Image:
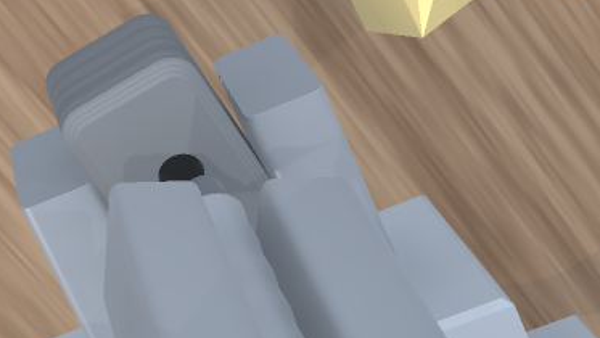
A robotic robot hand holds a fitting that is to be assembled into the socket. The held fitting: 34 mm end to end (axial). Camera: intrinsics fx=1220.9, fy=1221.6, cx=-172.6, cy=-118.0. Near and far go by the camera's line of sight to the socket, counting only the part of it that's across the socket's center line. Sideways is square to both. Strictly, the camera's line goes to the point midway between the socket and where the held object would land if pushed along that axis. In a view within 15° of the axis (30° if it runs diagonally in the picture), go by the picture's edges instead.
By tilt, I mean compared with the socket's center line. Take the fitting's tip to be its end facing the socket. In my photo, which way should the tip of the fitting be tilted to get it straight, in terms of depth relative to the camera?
Away from the camera
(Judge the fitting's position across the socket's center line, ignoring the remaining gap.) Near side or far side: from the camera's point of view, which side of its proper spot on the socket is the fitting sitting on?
Far side
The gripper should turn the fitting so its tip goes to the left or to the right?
So the tip goes to the left.
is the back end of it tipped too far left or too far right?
left
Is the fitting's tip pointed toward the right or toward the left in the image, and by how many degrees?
Toward the right, 2°
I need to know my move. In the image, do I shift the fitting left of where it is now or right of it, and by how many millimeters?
Left of it, 2 mm
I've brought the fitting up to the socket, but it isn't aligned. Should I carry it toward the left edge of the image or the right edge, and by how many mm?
The left edge, 2 mm
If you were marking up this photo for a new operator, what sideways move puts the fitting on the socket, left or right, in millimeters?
Left, 2 mm
